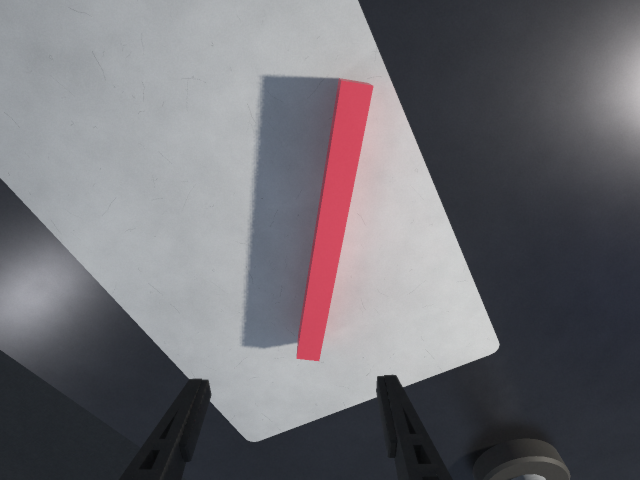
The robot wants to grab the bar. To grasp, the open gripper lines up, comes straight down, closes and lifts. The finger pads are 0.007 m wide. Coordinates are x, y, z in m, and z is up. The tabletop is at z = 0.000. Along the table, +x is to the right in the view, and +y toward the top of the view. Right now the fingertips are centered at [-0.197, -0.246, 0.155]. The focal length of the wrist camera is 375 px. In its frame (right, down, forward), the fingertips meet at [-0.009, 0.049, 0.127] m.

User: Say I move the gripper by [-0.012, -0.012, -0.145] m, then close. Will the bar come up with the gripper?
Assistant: No

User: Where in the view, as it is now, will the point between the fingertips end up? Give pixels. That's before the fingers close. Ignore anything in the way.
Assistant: [288, 233]

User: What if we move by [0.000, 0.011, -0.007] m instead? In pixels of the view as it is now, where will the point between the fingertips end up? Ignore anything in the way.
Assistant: [293, 344]

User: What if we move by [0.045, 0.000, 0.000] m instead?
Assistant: [425, 383]

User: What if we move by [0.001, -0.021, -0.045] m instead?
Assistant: [302, 341]

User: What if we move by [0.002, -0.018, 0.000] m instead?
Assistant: [299, 421]

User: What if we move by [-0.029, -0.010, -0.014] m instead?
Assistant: [220, 374]

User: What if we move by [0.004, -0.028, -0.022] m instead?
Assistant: [307, 391]
